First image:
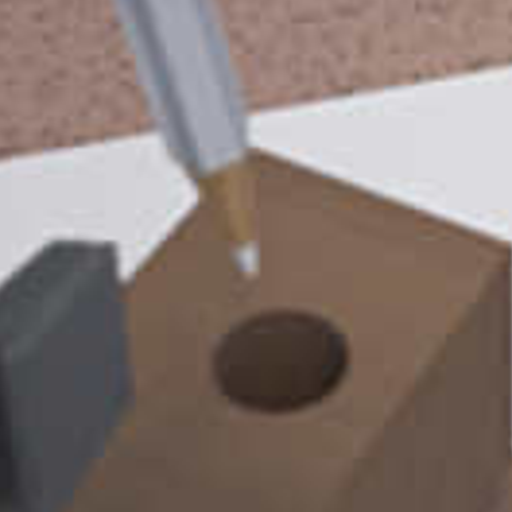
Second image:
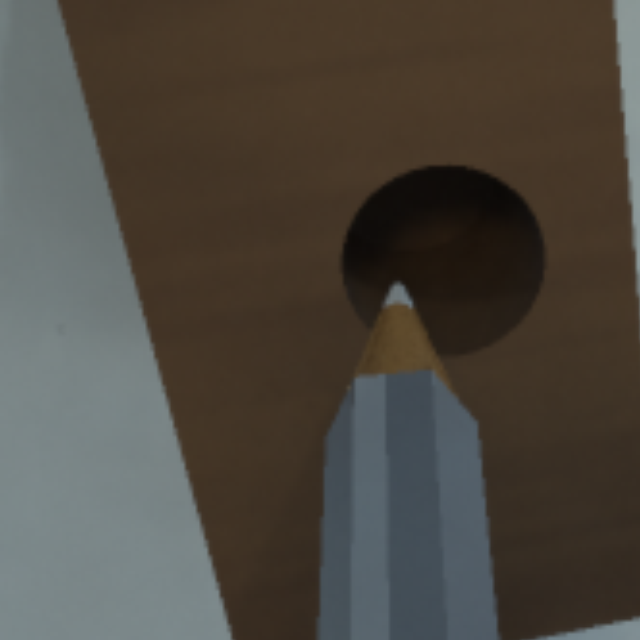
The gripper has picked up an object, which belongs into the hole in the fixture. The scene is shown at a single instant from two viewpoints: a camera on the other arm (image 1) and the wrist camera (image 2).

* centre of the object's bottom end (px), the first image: (252, 272)
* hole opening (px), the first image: (280, 360)
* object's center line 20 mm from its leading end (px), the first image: (210, 144)
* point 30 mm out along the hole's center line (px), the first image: (253, 177)
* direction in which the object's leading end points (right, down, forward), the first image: [0.08, 0.67, 0.74]
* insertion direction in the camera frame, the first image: [-0.04, 0.66, 0.75]
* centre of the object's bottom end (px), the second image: (397, 289)
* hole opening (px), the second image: (445, 264)
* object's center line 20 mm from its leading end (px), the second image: (401, 429)
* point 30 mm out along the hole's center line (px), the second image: (510, 439)
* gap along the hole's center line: 10.2 mm
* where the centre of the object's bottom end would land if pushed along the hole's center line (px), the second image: (381, 238)
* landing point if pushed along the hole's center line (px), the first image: (261, 330)

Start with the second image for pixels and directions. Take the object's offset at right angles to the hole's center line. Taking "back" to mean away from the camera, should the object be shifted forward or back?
back

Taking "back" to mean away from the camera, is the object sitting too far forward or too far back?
too far forward

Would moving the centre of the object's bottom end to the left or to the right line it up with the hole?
right

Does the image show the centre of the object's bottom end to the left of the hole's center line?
yes

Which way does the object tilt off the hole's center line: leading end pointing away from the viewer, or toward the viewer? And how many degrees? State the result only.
toward, 1°

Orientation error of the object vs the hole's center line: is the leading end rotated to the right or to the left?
right

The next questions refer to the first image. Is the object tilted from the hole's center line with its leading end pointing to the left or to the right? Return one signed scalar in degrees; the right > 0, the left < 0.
+7
